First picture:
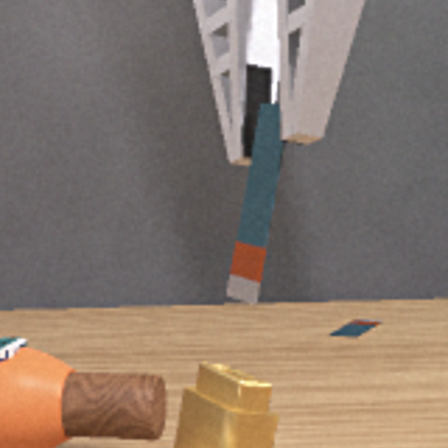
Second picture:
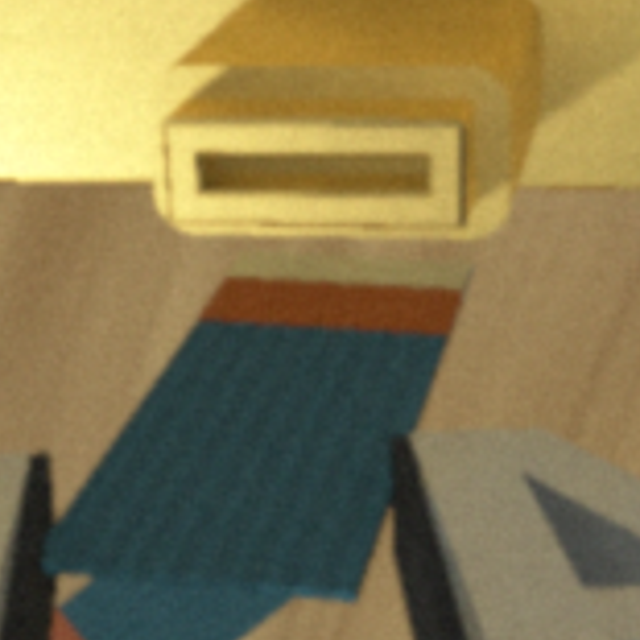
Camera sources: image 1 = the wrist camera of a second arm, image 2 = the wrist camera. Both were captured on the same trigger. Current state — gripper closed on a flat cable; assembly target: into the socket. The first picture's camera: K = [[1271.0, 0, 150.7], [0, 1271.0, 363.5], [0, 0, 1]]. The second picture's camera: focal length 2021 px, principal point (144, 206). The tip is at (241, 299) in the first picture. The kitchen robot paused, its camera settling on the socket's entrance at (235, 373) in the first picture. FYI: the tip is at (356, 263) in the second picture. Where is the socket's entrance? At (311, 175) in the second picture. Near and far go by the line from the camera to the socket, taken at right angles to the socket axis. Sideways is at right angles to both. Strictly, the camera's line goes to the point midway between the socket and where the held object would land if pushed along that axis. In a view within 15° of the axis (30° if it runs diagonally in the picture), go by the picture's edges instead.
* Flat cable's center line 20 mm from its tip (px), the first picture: (260, 189)
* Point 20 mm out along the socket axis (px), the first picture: (255, 261)
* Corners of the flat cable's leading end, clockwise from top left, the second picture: (243, 250), (472, 262), (472, 275), (243, 263)
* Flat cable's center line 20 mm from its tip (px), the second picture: (277, 414)
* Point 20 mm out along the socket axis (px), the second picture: (234, 289)
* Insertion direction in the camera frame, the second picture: [0.26, -0.29, 0.92]
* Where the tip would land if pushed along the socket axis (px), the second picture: (393, 192)
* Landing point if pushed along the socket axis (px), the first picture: (228, 368)

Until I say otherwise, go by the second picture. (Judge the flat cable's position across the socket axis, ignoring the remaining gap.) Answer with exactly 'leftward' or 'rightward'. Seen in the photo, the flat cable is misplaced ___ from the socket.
rightward

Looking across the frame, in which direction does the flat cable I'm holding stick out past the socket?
To the right.

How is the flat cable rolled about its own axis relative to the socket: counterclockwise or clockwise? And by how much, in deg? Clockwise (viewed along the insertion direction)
Clockwise, 2°

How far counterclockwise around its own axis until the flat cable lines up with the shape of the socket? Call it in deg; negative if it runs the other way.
+2

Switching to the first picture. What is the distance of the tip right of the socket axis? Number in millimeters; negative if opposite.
-1.3

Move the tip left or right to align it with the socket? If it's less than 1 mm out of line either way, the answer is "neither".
Right
